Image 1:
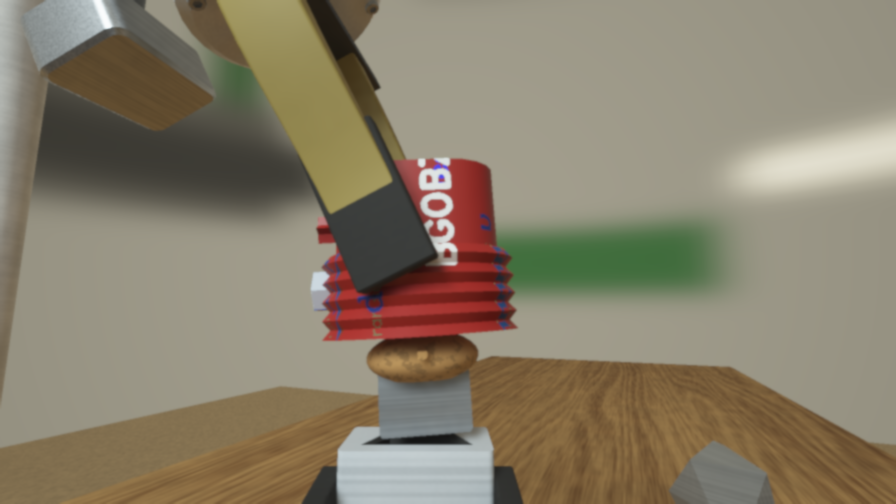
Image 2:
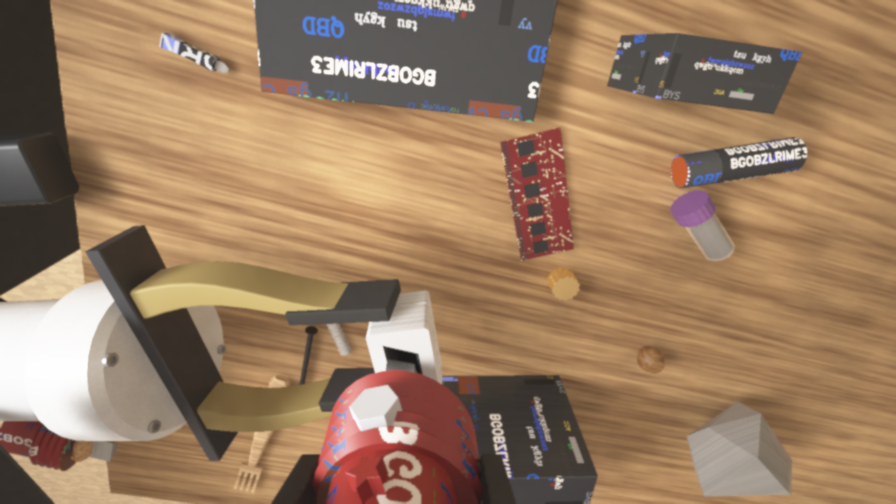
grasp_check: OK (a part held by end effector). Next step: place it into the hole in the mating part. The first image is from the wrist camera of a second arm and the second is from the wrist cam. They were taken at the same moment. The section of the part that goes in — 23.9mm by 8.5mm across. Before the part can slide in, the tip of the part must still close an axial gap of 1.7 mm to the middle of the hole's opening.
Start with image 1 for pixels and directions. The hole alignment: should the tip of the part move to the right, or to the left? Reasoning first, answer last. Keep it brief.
Tip at (426,431), hole at (418,437)
Gap along the axis ≈ 1.7 mm
Pushed straight in, it lands at (426,437)
Its miss has a component of 8.2 px to the right
Scale that way ≈ 3.78 px/mm
Offset = 8.2 / 3.78 = 2.2 mm
=> left
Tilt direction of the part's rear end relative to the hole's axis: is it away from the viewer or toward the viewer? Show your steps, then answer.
Tip at (426,431)
50 mm back along its center line: (417,245)
If it were straight, that would be at (427,244)
The difference has a component of 0.7 px away from the viewer
At about 0.54 px/mm, that's 0.7 / 0.54 = 1.3 mm
Its rear end leans asin(1.3 / 50) = 1° that way, so its tip points toward the viewer
=> away
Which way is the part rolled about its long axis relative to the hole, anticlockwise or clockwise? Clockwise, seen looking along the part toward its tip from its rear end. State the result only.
anticlockwise
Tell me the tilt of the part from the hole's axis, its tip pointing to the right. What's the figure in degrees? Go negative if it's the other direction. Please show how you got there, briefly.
Tip at (426,431)
50 mm back along its center line: (417,245)
If it were straight, that would be at (427,244)
The difference has a component of 10.4 px to the left
At about 3.53 px/mm, that's 10.4 / 3.53 = 2.9 mm
Its rear end leans asin(2.9 / 50) = 3° that way, so its tip points to the right
=> 3
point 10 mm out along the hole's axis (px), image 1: (418,398)
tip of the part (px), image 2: (407,383)
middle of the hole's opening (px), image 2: (406,375)
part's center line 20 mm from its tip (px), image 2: (404,428)
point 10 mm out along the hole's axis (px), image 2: (404,396)
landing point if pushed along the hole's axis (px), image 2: (407,379)
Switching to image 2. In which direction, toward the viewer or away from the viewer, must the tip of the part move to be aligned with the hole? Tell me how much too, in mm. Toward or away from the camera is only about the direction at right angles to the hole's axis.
toward, 2.1 mm
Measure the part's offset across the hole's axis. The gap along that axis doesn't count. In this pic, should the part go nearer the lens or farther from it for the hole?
Nearer
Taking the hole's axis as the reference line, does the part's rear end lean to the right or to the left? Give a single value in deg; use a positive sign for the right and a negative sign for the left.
1
